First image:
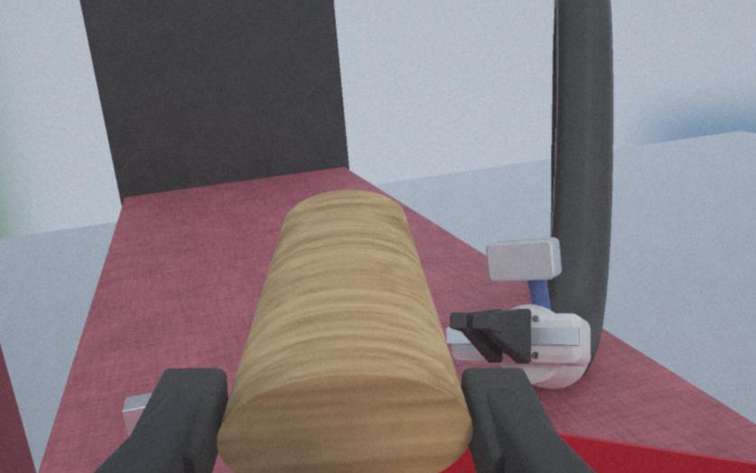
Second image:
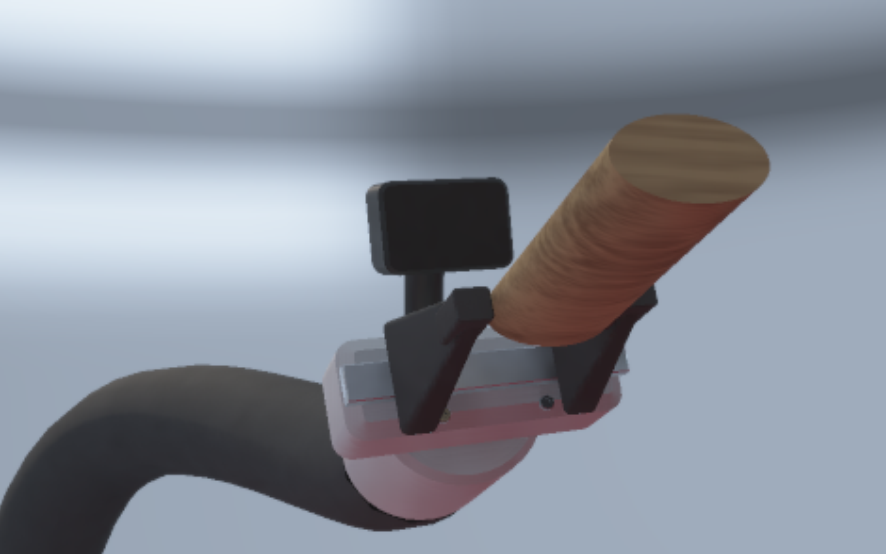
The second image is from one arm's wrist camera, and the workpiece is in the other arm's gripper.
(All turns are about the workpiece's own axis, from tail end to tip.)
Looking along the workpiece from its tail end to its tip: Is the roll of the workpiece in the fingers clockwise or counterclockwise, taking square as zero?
Counterclockwise

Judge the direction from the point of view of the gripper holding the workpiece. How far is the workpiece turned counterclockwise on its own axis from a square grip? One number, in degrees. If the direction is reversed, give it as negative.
+4.7

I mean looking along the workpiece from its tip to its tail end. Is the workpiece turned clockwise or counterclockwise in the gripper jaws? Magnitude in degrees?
4.7° clockwise

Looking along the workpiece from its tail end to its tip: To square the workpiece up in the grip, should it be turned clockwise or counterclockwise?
Clockwise

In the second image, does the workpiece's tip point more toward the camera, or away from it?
Toward
